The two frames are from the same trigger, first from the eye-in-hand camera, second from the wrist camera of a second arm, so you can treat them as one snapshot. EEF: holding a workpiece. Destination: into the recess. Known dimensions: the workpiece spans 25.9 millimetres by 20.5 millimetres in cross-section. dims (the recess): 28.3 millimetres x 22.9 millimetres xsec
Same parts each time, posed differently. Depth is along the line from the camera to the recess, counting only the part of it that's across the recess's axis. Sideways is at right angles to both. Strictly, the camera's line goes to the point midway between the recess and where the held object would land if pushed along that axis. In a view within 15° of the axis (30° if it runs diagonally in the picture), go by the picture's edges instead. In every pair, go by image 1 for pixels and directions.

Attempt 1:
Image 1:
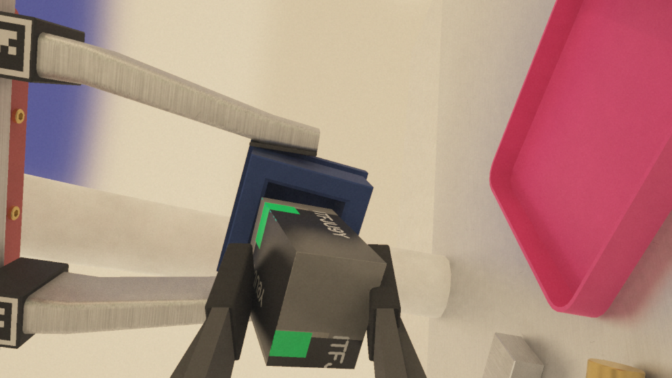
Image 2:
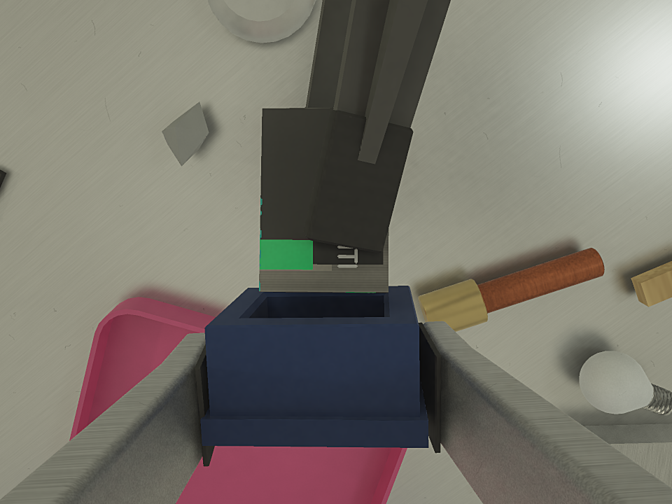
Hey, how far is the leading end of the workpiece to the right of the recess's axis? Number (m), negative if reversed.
-0.0024
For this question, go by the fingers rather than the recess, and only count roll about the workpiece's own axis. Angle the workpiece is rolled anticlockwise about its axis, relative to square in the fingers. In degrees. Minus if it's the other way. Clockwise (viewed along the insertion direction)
-15.4
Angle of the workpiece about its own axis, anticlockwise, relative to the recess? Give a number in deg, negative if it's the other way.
1.8
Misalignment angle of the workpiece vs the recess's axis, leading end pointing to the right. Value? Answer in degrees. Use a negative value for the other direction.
-11.6
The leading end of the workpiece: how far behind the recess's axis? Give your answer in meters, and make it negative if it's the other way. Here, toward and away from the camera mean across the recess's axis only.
0.0010
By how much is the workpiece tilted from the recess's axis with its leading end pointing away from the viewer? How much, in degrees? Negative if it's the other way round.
-5.6
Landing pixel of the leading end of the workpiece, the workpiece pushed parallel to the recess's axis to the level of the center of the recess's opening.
(286, 243)
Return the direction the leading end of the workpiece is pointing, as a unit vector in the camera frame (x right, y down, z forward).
[-0.33, -0.28, 0.90]
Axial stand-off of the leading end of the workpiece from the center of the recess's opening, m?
0.0027 m

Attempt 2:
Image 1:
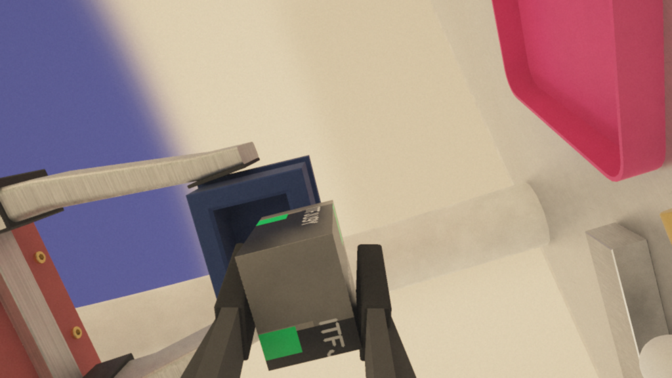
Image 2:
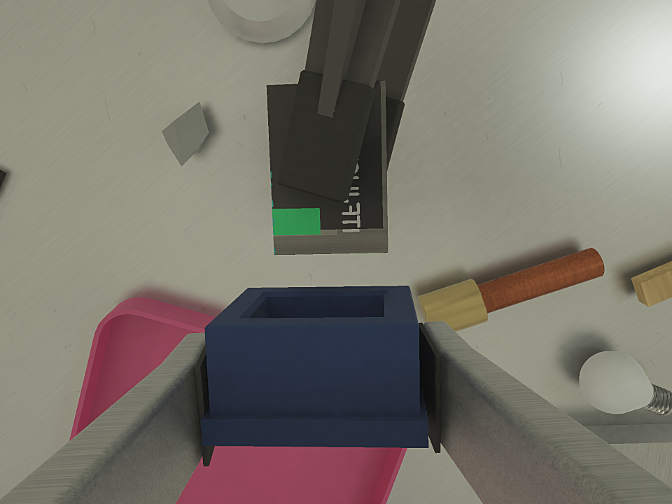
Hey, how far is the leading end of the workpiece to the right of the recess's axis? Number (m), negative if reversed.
0.0138
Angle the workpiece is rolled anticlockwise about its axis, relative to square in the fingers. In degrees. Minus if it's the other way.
14.7
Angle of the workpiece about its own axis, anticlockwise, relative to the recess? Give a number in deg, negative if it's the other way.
0.7
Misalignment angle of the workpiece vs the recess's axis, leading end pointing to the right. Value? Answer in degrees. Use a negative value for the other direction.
0.0
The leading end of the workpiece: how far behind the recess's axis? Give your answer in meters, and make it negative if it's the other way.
-0.0066
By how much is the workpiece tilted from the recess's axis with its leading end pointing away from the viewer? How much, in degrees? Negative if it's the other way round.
0.0
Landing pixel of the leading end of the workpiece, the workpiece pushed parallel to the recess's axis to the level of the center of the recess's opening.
(310, 242)
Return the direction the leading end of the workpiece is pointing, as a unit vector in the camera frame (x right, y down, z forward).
[-0.01, -0.17, 0.99]
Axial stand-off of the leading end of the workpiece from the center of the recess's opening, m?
0.0102 m

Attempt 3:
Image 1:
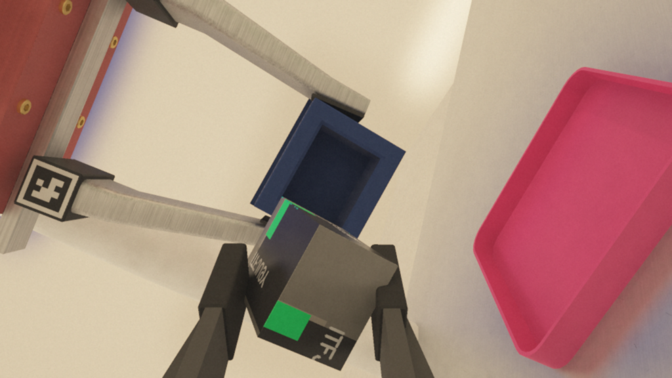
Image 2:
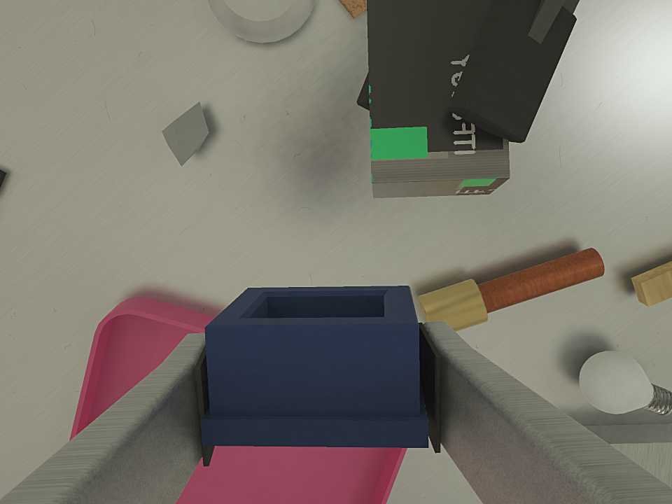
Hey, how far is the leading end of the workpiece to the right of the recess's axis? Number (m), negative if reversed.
-0.0149
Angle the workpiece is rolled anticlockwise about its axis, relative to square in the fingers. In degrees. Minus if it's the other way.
-30.0
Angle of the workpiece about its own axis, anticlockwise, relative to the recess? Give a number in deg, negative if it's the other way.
0.3
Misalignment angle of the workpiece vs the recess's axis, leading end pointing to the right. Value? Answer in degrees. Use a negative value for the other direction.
-10.0
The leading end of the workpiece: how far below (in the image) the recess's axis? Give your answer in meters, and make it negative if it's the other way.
0.0203
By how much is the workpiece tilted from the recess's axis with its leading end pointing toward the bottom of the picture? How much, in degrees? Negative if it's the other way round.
-5.1
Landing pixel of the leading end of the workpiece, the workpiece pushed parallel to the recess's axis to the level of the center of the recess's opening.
(287, 239)
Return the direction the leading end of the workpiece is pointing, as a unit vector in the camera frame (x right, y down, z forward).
[-0.31, -0.15, 0.94]
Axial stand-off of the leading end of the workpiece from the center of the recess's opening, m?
0.0245 m
